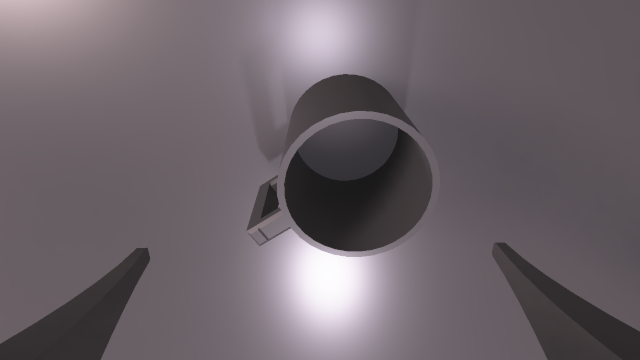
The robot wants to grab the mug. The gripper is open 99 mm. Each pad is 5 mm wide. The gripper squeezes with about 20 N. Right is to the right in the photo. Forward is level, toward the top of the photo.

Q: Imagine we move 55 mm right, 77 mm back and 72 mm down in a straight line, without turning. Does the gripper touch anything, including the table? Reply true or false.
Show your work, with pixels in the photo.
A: Path of the gripper's tip: (320, 250) to (421, 288)
Height above the table: 164 mm to 92 mm
Nothing is in the way.
Answer: false
